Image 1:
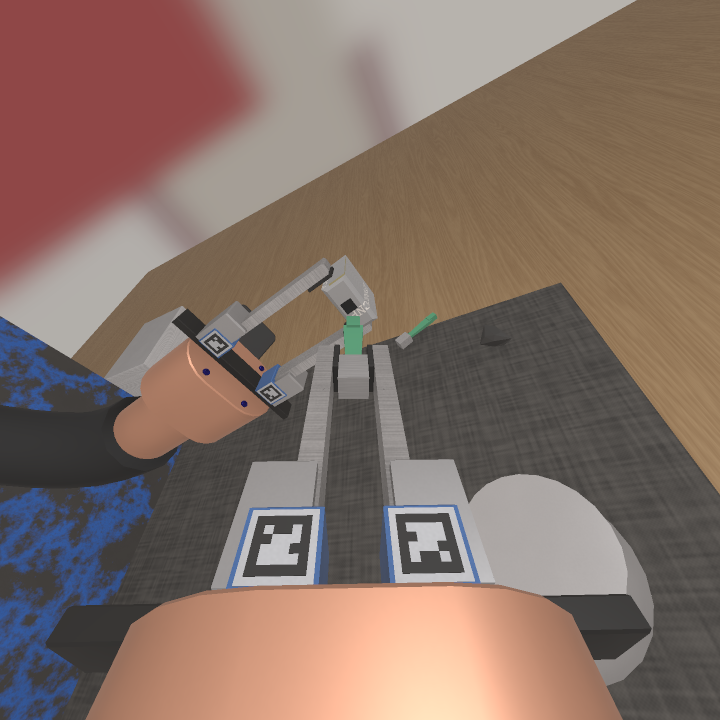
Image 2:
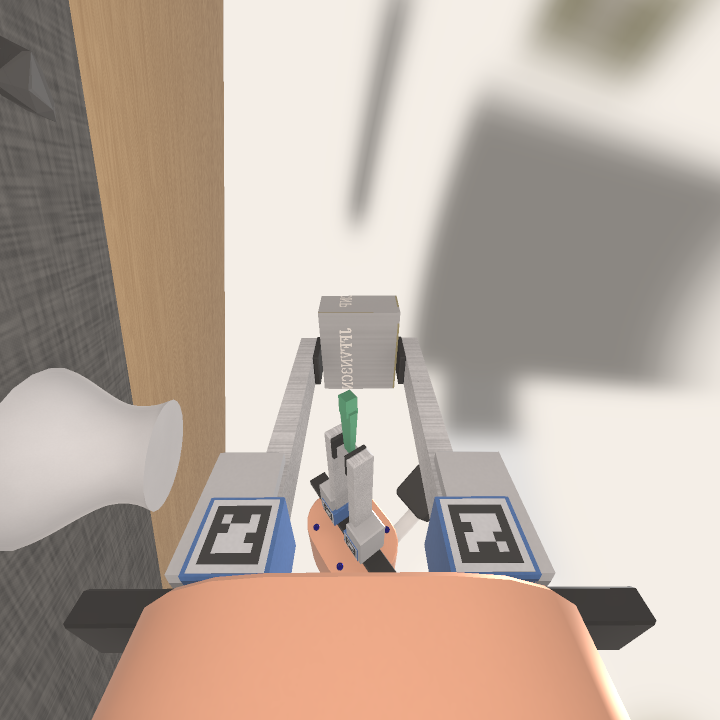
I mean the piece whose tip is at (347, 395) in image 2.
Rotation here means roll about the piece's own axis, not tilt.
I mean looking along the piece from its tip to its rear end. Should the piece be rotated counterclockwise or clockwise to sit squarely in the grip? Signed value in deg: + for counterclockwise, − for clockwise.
0
